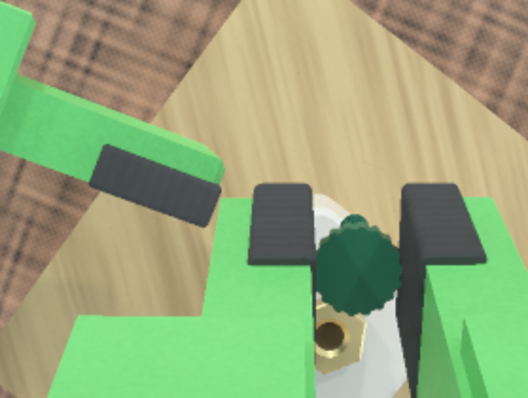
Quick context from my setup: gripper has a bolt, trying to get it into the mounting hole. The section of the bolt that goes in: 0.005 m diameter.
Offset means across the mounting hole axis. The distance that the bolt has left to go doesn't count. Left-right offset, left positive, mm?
-2 mm
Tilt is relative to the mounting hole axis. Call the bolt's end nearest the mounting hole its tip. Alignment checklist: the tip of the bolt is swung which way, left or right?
right
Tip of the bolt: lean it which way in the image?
Left
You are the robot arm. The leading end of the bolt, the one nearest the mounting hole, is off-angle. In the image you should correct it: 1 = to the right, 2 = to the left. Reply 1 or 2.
2
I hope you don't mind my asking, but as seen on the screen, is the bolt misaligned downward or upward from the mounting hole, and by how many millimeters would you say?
Upward, 30 mm
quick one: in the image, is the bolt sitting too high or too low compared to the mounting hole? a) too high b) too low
a
